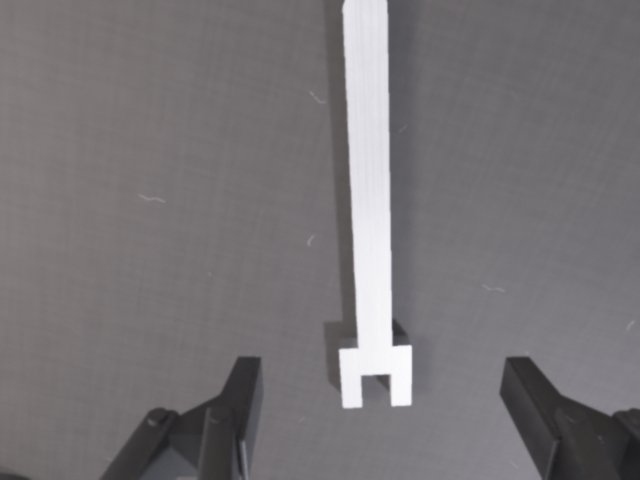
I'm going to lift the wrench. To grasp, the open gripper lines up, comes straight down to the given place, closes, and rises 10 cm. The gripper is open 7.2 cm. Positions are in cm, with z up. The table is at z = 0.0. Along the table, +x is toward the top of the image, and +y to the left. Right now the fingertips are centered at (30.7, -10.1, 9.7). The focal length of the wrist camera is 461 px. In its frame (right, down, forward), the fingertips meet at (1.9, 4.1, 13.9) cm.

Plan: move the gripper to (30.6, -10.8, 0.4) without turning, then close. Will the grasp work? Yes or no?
Yes
